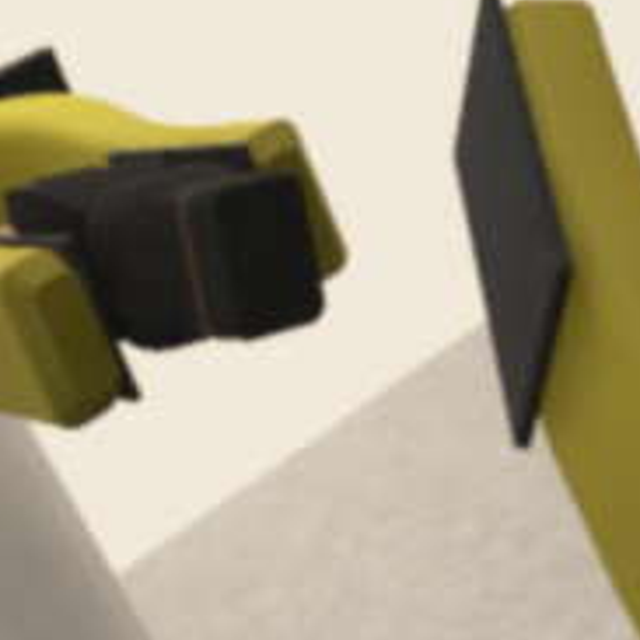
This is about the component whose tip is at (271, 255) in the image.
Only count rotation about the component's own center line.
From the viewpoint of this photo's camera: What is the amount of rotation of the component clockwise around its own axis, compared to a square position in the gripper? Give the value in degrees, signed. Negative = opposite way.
14
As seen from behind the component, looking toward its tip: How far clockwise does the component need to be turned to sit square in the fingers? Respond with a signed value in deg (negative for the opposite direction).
14
